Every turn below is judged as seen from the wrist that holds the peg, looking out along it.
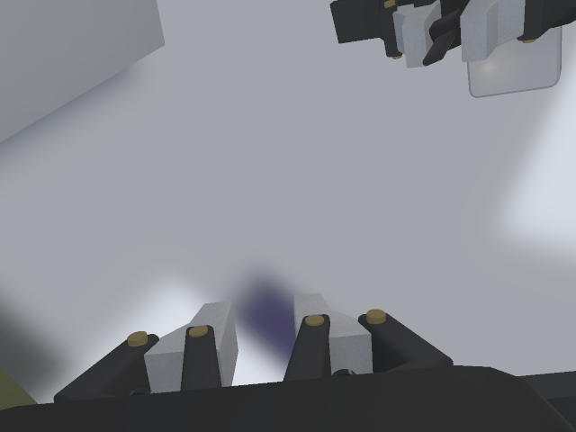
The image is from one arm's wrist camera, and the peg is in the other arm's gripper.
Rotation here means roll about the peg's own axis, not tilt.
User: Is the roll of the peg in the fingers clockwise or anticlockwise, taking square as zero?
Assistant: Clockwise
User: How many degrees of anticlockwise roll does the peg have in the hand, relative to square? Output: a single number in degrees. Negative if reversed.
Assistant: -18
